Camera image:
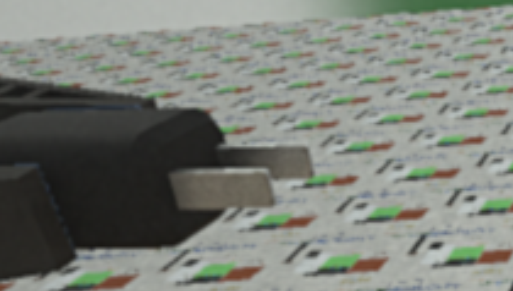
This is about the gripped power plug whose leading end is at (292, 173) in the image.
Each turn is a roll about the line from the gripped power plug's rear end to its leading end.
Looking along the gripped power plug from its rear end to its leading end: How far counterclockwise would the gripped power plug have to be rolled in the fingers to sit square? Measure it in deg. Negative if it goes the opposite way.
-5
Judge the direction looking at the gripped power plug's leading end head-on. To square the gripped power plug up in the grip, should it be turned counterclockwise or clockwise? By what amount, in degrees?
5 degrees counterclockwise
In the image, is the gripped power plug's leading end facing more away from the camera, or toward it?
Toward
